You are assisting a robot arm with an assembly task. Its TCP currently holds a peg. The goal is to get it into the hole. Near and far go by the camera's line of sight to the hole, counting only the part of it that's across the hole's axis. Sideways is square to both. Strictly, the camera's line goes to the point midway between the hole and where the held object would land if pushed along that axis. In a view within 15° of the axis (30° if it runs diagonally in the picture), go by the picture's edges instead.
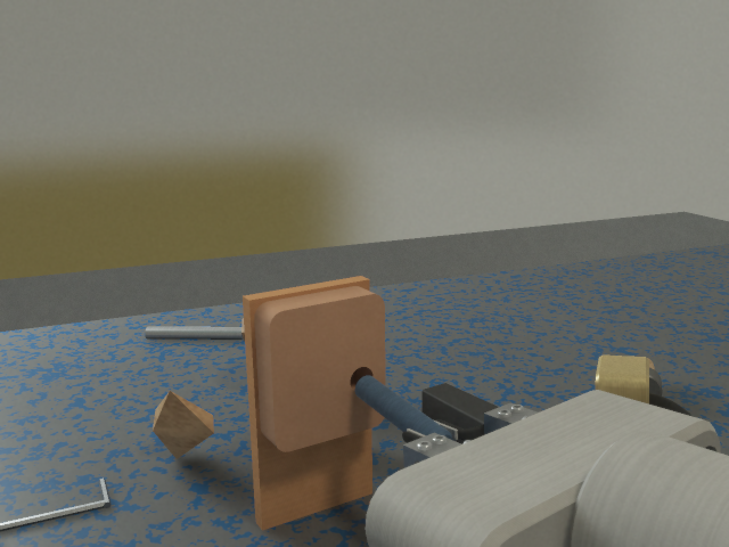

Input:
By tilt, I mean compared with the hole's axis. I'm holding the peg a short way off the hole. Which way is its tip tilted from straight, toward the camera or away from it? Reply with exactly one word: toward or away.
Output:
toward
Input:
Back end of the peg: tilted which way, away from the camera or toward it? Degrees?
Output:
Away from the camera, 6.5°
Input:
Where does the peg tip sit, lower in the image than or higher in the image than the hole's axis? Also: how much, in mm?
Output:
2 mm lower
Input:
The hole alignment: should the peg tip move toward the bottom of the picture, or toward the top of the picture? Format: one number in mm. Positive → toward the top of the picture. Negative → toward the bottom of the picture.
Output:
2
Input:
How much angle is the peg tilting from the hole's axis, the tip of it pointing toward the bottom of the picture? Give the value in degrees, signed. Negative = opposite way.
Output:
-2.4
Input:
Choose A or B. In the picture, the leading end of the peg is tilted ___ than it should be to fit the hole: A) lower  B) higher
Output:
B
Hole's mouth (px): (361, 379)
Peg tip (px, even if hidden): (363, 385)
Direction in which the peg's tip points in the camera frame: [-0.56, -0.31, 0.77]
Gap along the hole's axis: 2 mm
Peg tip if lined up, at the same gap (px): (363, 380)
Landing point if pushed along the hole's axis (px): (362, 384)
